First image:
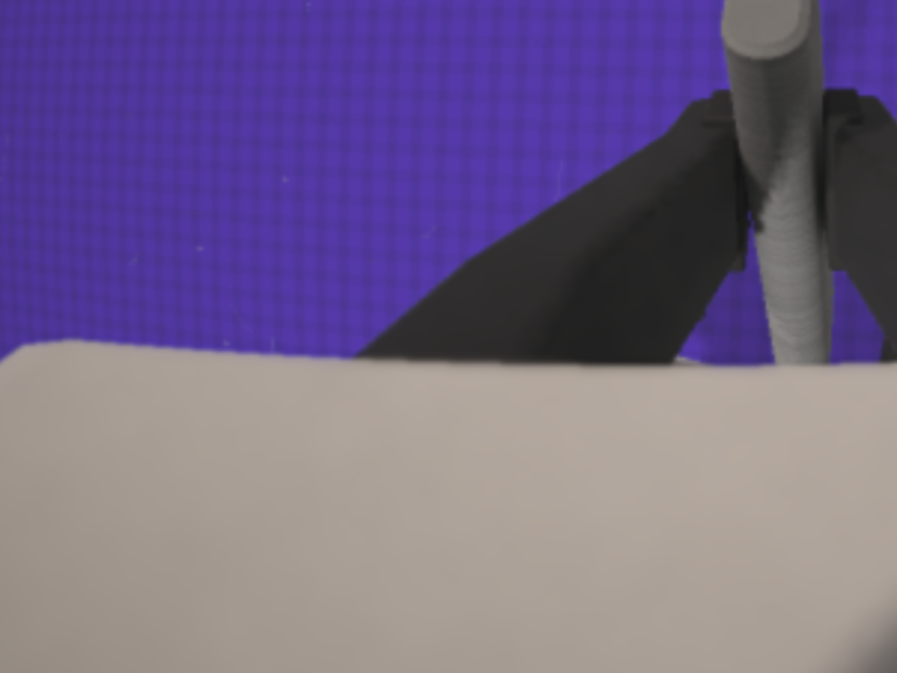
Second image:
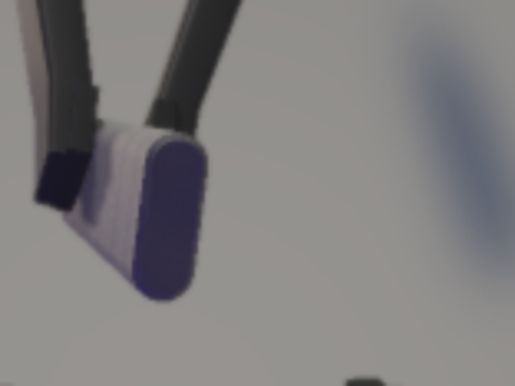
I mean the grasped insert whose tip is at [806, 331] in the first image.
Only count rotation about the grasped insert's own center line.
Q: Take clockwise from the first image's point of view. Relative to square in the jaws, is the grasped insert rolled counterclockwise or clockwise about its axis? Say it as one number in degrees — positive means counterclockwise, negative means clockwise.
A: -5
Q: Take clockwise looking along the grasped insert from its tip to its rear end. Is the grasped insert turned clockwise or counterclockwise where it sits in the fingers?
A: Counterclockwise
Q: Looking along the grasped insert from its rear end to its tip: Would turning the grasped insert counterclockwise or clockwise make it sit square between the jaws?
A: Counterclockwise
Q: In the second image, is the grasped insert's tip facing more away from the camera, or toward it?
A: Toward
